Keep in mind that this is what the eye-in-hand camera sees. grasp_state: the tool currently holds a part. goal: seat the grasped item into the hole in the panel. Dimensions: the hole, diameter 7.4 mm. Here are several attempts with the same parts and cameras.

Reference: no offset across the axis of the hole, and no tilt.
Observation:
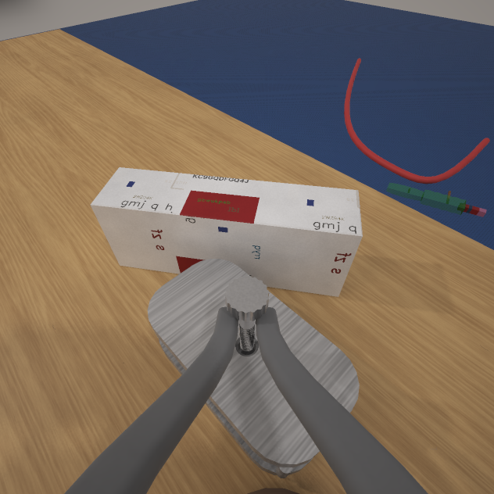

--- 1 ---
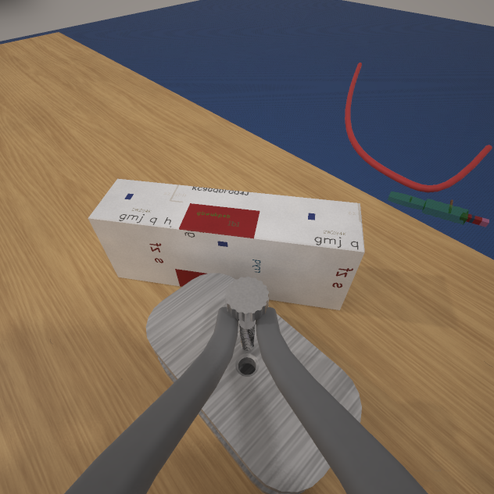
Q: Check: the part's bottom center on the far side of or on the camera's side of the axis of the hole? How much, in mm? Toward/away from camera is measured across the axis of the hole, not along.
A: 7 mm to the far side
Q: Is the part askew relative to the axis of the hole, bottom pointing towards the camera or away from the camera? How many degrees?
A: 1° away
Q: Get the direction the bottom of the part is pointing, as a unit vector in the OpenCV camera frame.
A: [0.03, 0.64, 0.77]
